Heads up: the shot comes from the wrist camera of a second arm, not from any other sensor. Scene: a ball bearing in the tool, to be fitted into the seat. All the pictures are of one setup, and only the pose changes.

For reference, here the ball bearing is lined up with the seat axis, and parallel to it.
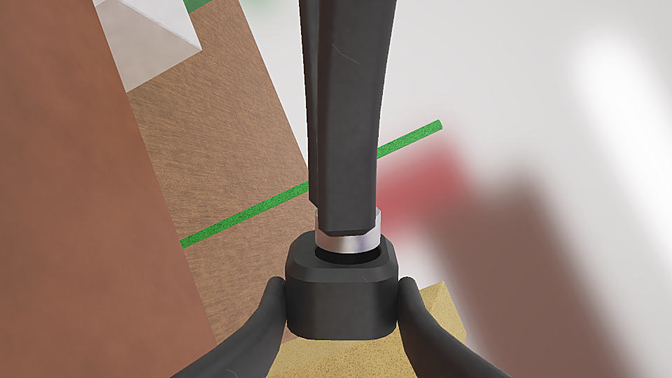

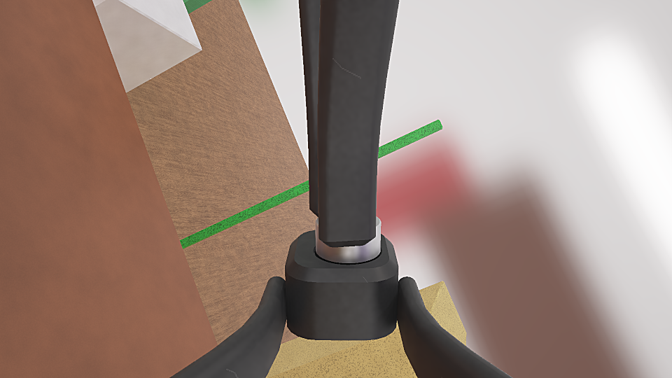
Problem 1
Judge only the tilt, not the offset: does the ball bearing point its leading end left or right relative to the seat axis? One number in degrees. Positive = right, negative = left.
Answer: 0

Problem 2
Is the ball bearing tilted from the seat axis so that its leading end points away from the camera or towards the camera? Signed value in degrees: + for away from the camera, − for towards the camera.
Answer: 0

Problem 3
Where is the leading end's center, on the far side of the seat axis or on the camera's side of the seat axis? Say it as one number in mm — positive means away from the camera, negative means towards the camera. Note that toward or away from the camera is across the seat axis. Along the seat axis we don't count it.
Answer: 0.0

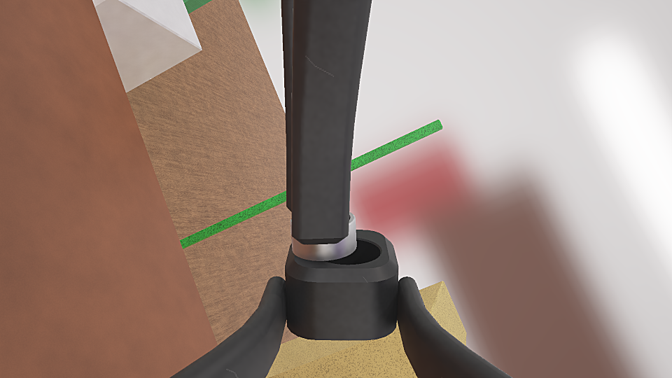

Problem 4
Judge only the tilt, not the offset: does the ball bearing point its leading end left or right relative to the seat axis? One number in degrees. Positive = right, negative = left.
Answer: +3

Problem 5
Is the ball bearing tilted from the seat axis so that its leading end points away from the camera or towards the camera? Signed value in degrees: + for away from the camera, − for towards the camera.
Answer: +1

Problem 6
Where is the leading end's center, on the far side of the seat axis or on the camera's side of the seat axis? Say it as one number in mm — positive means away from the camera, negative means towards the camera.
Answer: +0.7

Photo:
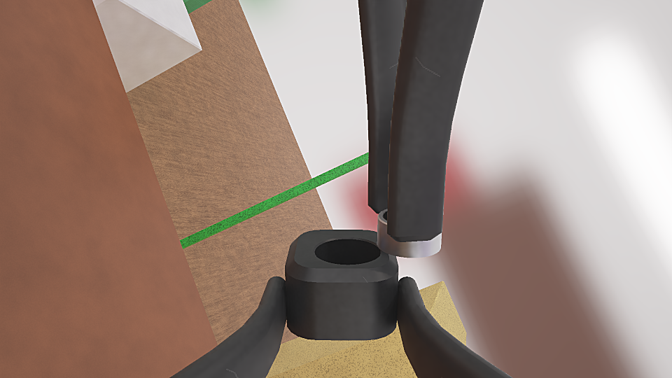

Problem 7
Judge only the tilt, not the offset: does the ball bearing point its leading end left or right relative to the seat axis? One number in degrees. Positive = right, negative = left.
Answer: 0

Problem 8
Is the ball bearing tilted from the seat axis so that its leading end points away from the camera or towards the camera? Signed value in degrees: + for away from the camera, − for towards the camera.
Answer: 0

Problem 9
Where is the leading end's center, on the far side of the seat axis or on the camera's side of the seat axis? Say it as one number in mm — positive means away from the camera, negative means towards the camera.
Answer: +4.3

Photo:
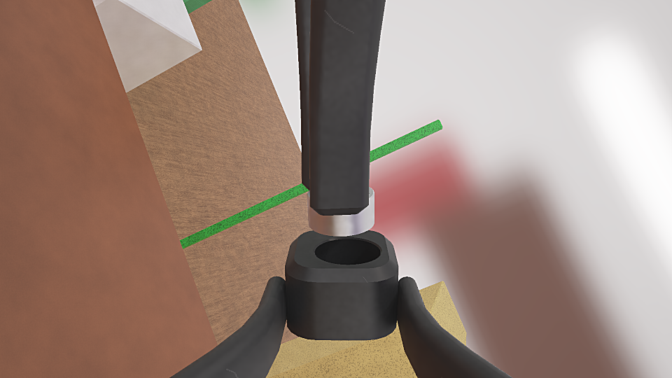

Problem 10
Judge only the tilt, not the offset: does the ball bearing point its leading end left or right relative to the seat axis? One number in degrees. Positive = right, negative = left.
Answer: +1

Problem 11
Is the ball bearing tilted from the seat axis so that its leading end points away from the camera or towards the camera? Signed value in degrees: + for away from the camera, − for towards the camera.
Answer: +4

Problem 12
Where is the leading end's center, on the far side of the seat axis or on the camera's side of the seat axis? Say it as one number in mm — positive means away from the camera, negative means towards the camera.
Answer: -1.0

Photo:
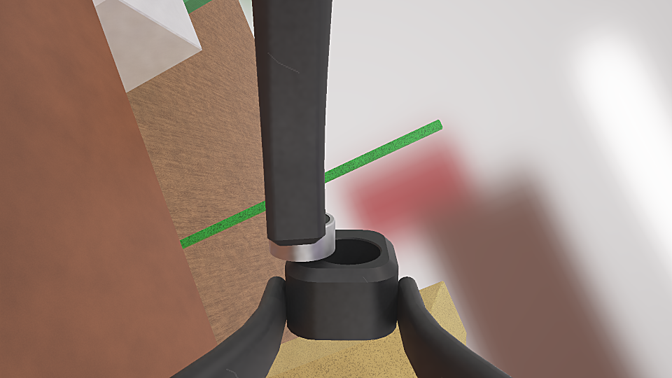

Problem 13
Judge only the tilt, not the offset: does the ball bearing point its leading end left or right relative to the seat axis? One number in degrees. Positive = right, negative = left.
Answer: 0

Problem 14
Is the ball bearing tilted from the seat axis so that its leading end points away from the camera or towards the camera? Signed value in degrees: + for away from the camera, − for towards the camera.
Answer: -1

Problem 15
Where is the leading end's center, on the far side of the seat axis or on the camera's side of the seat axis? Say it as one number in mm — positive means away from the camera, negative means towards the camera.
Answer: -1.6

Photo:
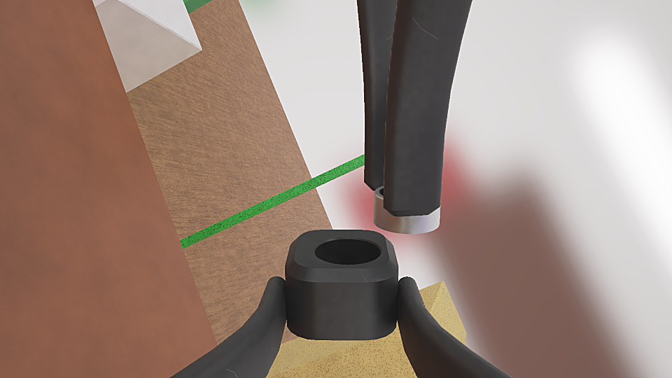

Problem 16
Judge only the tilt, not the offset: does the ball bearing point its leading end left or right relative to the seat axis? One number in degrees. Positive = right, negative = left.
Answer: 0

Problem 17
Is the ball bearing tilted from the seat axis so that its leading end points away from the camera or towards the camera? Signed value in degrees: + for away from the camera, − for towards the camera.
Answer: 0

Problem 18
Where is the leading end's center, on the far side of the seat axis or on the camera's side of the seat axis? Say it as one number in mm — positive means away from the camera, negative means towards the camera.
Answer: +1.9

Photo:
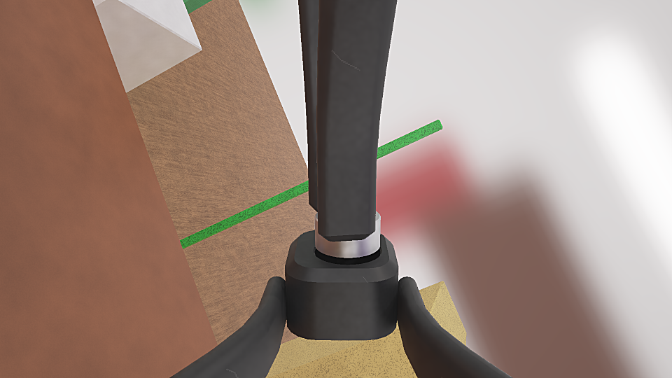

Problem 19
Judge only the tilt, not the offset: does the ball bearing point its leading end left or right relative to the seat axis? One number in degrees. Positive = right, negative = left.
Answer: 0

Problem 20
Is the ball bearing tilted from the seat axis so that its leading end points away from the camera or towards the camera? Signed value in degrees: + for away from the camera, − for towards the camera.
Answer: 0

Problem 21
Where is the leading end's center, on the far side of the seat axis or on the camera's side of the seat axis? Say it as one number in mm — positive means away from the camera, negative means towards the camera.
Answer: -0.1
